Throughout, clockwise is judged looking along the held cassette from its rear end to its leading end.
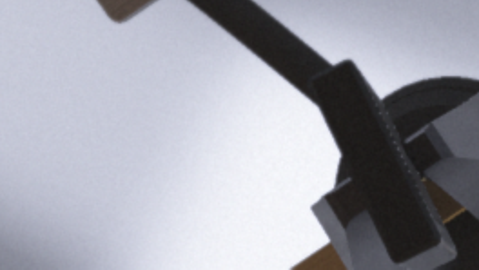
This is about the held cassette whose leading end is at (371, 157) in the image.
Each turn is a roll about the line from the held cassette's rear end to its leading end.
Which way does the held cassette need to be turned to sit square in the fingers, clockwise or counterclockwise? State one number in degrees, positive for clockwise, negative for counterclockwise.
+7

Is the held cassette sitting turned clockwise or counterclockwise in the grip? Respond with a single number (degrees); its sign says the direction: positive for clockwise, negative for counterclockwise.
-7
